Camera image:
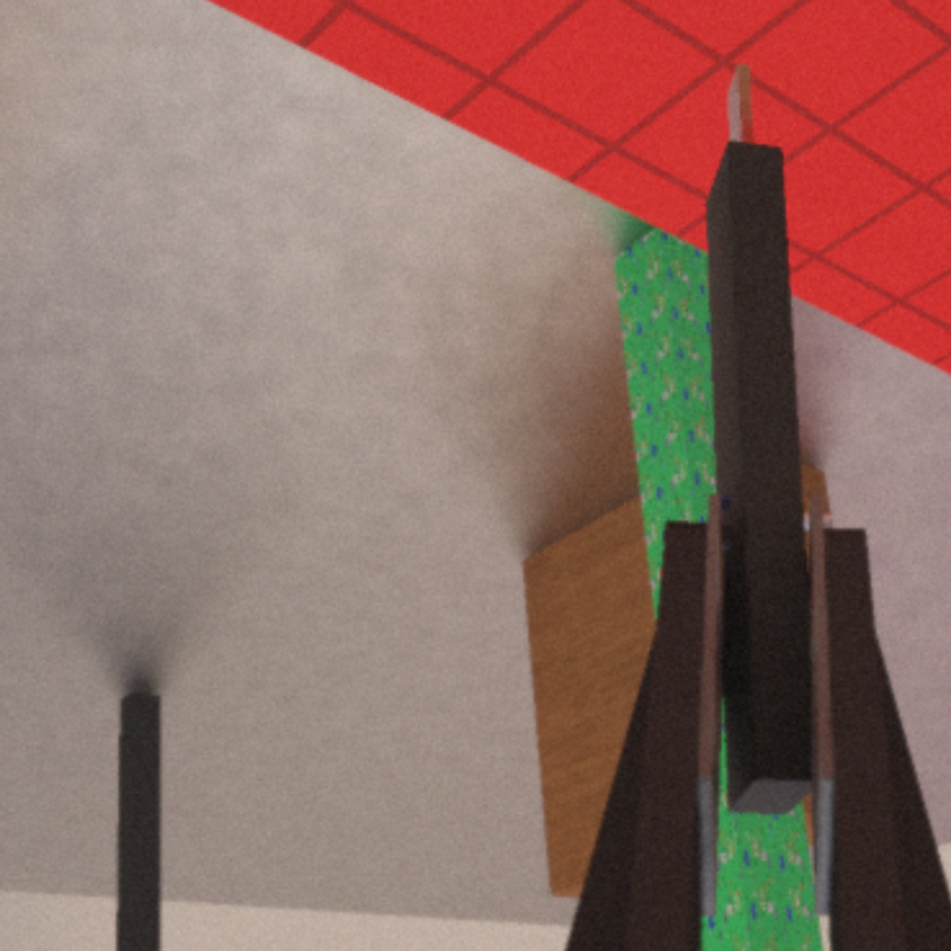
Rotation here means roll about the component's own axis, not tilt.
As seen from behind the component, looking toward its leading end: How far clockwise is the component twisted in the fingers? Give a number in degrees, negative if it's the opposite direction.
+14

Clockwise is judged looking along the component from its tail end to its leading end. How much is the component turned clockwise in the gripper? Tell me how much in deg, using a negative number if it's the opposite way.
+14

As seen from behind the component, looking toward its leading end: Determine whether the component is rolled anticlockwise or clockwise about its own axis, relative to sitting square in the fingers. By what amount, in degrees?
clockwise, 14 degrees

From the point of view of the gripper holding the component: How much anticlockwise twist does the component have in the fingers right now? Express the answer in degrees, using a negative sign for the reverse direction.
-14
